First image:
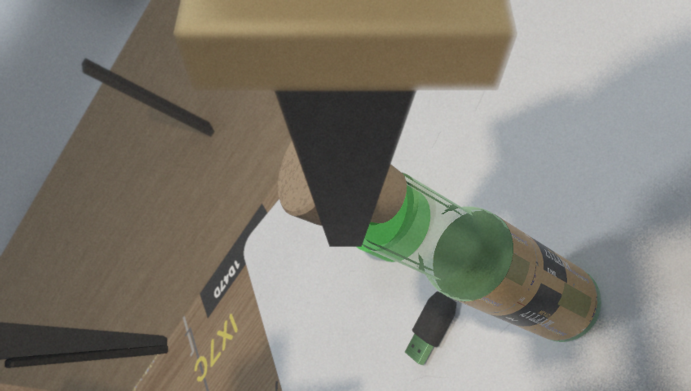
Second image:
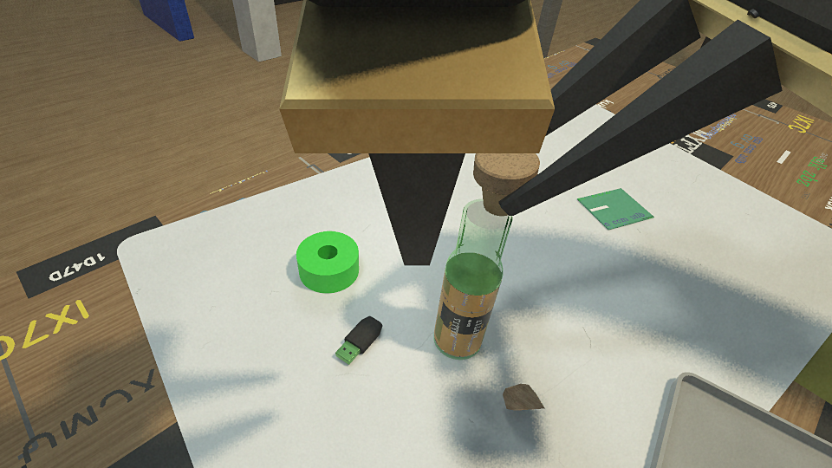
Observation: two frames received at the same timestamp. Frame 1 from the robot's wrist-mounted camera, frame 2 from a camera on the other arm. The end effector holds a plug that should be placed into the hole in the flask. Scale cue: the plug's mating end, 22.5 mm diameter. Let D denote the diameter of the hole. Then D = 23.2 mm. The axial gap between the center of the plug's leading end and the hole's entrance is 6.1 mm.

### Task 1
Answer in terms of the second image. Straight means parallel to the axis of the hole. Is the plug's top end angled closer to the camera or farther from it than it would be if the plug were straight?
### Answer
It's angled closer to the camera.

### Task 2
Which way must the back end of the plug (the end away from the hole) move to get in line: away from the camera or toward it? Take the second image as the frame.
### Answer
Away from the camera
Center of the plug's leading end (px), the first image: [386, 196]
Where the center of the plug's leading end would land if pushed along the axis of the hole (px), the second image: [497, 213]
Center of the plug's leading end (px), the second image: [499, 205]
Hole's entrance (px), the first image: [385, 210]

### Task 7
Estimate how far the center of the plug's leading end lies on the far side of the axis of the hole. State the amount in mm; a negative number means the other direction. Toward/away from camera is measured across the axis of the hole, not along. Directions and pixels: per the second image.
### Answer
2.7

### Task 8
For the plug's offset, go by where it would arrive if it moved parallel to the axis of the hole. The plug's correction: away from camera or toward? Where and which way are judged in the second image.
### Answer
Toward the camera.
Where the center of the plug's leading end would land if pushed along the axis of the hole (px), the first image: [399, 203]
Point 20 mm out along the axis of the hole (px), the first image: [341, 187]
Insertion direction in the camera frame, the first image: [0.71, 0.36, 0.60]
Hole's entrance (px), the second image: [487, 214]
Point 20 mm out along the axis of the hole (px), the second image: [494, 185]

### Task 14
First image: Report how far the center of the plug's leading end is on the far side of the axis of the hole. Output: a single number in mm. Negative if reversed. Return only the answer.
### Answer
-4.0

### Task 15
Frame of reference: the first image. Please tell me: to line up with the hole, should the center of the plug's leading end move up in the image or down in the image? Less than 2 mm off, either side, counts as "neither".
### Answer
Down

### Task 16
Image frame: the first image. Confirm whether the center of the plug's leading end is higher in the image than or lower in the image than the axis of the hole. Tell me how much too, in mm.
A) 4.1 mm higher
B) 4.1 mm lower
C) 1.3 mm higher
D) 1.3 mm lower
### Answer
A

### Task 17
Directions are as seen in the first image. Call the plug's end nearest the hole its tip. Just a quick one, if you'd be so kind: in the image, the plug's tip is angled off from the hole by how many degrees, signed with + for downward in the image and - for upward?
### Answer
-4°

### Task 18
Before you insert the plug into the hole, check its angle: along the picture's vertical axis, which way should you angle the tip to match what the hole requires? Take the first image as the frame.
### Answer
Down
